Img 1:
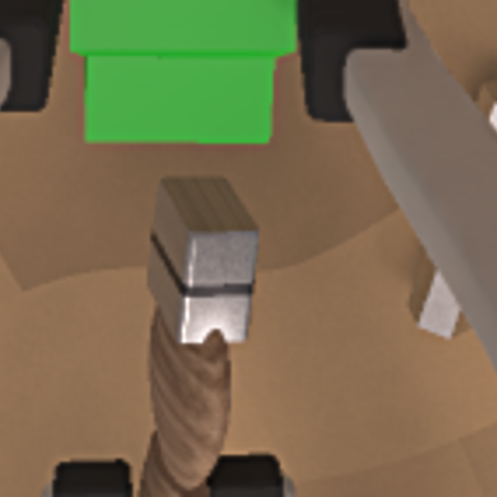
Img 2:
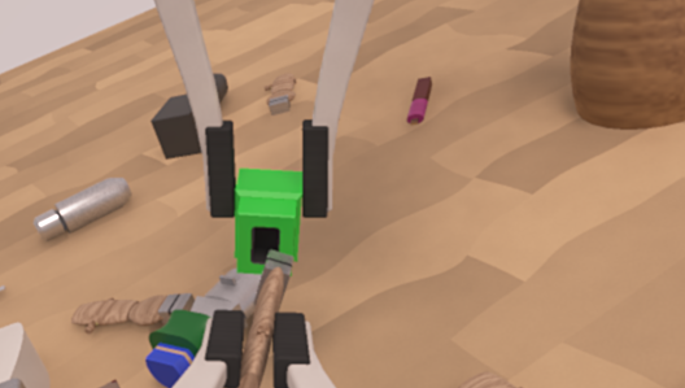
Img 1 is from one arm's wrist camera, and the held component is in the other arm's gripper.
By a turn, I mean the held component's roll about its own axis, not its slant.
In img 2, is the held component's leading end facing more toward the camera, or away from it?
away
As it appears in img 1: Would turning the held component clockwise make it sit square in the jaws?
yes
